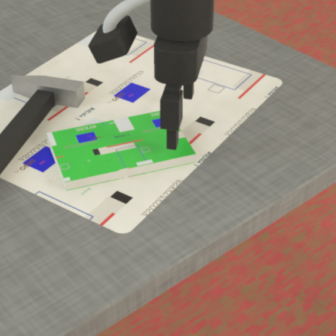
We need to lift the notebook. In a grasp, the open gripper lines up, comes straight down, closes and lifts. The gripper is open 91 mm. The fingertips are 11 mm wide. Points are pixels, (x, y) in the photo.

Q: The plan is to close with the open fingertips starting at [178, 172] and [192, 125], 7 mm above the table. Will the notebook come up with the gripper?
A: No.
